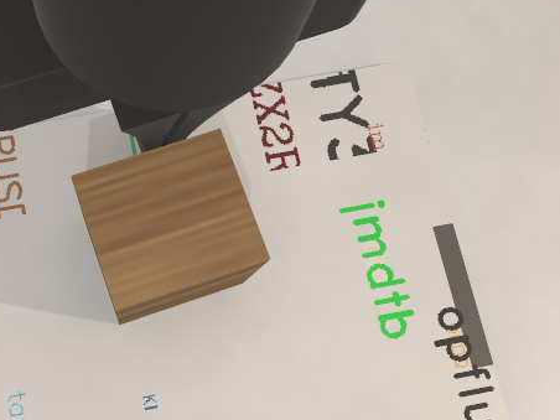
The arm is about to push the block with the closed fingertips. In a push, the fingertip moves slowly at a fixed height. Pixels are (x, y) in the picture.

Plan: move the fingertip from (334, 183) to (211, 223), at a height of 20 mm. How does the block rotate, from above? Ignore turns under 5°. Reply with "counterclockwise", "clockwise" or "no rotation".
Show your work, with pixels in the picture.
In the picture, it goes mostly left.
The center of mass is at (165, 235). Projected to the push's height, it's at (164, 239).
The push's line passes through the center of mass.
Pushing left, through the center of mass, slides it with almost no turn.
Answer: no rotation
